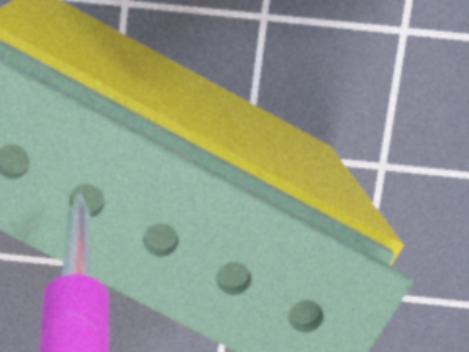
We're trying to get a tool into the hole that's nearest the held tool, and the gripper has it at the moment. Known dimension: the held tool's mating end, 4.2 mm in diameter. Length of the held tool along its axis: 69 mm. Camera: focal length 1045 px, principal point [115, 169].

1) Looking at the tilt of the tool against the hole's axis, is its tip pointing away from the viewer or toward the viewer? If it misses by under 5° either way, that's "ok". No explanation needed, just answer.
toward
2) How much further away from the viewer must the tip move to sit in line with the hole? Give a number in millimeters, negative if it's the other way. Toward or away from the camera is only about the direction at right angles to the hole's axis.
3.4
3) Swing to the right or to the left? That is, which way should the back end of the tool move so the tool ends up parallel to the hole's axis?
left
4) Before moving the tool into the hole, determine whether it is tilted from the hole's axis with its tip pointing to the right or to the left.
left
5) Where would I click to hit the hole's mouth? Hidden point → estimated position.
[86, 201]
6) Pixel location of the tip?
[79, 194]
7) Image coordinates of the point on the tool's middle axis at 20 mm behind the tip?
[76, 279]
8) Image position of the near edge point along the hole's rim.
[91, 184]
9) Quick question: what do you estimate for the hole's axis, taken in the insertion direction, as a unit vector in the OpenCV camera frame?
[0.04, -0.24, 0.97]
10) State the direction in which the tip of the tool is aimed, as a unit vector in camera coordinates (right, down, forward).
[0.00, -0.62, 0.78]
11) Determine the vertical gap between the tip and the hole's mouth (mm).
9.1
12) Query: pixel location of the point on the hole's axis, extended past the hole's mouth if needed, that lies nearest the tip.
[83, 215]
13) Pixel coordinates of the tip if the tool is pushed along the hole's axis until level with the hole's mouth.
[83, 180]
